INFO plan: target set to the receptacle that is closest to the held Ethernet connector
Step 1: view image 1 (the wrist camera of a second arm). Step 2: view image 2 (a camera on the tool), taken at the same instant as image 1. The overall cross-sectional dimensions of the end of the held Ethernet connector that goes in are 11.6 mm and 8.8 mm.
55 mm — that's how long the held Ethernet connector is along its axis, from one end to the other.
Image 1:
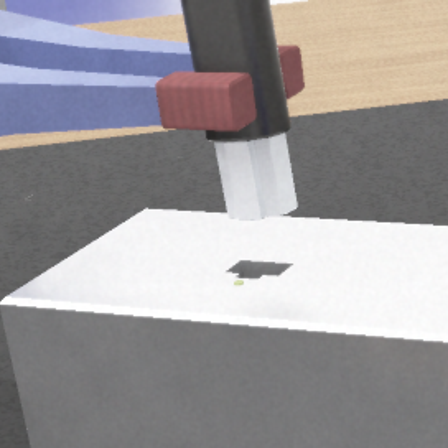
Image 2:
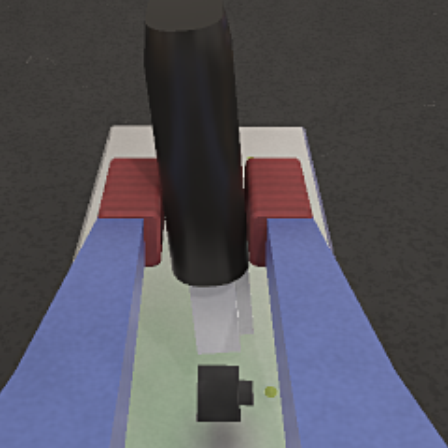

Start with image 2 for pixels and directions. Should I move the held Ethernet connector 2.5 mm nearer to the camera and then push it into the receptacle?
Not yet. Swing the held Ethernet connector's tail end 5 degrees to the right and 6 degrees further from the camera, pivoting on its lower end. Then make that move, and slide it straight in.
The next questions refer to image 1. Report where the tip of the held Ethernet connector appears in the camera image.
(263, 213)
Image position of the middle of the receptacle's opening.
(259, 268)
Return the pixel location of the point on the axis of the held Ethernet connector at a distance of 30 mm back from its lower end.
(234, 54)
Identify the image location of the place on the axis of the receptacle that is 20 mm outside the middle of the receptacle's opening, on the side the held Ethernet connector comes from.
(245, 168)
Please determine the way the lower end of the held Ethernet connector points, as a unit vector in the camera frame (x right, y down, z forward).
[0.13, 0.93, 0.35]
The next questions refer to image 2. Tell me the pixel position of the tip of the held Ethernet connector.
(218, 325)
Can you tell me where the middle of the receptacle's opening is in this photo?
(218, 392)
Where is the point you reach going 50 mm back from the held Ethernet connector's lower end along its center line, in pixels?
(188, 45)
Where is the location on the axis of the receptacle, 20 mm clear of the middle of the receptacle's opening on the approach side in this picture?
(219, 289)
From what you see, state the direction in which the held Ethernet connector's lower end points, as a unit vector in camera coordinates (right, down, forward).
[0.09, 0.90, 0.43]
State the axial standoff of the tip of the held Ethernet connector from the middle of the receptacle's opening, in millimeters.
11.2 mm
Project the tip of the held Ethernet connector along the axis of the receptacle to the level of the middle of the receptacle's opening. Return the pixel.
(218, 380)
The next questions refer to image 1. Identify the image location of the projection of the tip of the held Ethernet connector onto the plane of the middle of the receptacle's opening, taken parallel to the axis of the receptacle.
(270, 268)
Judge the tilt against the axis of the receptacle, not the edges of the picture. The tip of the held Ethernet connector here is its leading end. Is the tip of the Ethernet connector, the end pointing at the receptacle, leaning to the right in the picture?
Yes
